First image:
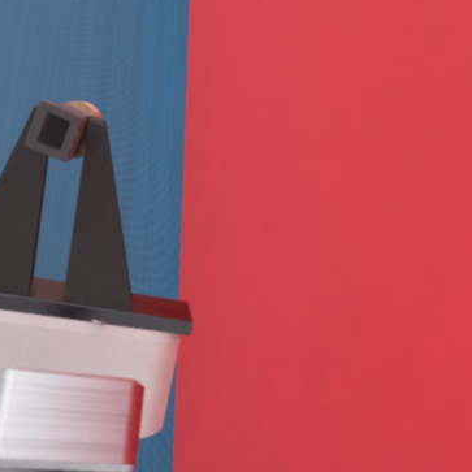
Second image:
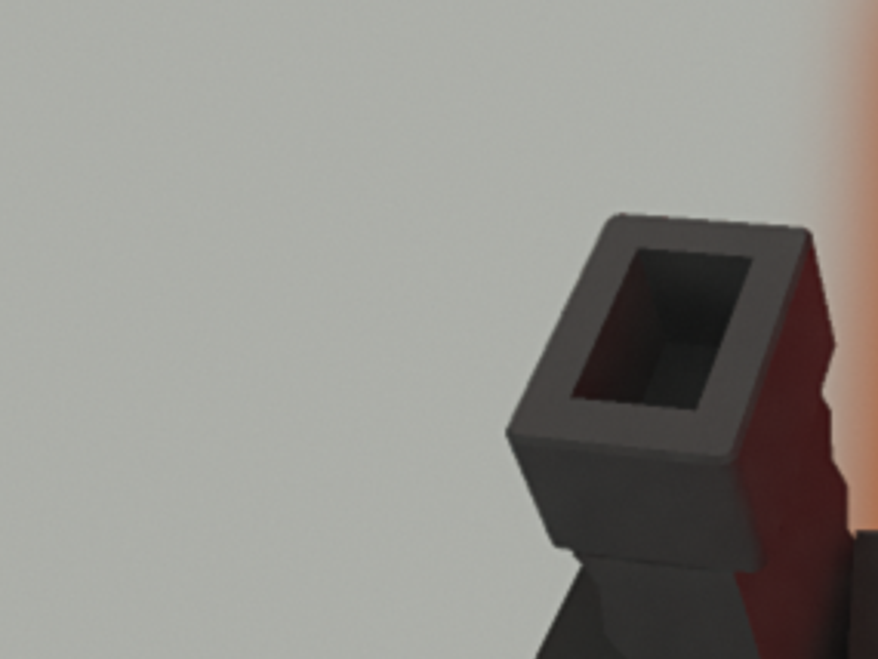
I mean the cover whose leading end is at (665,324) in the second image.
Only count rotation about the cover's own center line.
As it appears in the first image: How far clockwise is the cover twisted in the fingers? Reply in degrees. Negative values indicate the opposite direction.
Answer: 11
